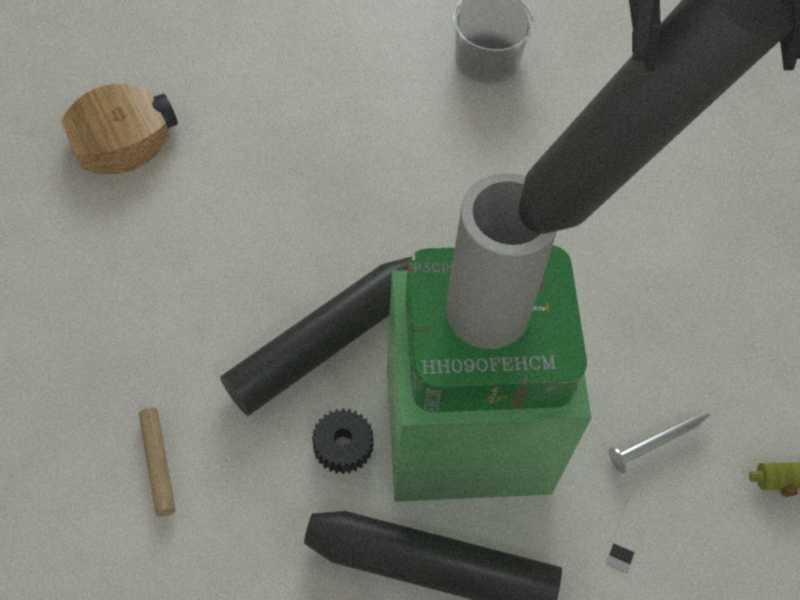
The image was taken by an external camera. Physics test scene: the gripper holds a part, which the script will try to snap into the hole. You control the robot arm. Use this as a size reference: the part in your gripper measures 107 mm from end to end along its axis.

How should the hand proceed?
Tilt the part's tail end 18 degrees left, pivoting on its tip. Move the part 8 mm left. Then slide it straight in.
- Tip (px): (538, 214)
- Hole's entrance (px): (510, 212)
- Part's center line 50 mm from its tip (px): (620, 130)
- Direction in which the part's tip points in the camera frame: [-0.33, 0.38, 0.87]
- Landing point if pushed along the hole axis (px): (537, 218)
